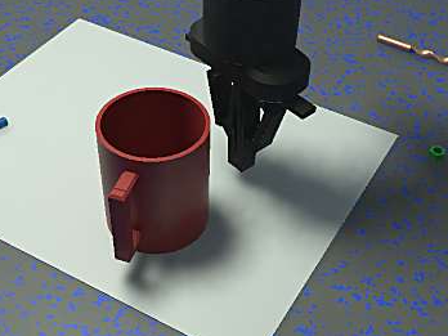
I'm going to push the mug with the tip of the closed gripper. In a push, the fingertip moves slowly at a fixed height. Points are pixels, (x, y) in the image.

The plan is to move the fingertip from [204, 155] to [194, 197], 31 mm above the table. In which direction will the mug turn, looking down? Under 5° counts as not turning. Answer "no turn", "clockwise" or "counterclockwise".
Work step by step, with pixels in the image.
In the image, it goes mostly down.
The center of mass is at [153, 183]. Projected to the push's height, it's at [153, 194].
The push's line passes right of the center of mass.
Pushing down, right of the center of mass, turns it clockwise.
Answer: clockwise
